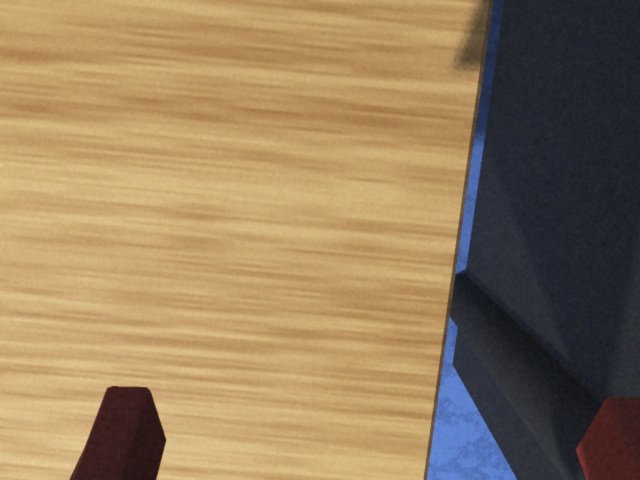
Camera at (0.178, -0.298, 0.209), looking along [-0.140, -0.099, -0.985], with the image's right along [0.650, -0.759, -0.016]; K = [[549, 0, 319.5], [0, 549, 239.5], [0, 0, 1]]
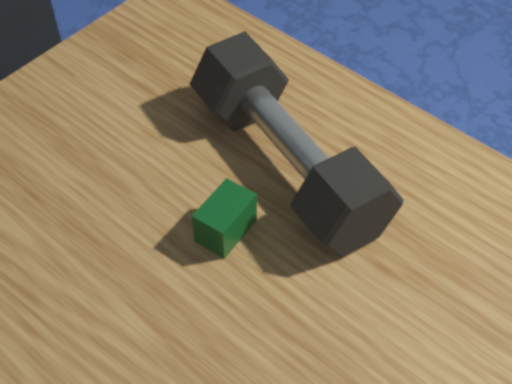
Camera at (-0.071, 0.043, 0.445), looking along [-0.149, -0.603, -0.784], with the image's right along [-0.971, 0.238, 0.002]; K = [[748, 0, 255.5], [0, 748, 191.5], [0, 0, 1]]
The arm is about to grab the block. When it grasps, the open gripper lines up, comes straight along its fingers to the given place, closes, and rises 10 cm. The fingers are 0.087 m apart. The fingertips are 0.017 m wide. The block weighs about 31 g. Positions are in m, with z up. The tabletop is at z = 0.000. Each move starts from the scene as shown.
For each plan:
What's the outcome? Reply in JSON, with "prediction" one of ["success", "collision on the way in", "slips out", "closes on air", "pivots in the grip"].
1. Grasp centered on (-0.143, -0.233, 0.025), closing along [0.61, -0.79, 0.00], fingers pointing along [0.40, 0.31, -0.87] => {"prediction": "collision on the way in"}
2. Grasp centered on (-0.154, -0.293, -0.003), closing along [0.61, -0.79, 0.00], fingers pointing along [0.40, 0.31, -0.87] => {"prediction": "collision on the way in"}
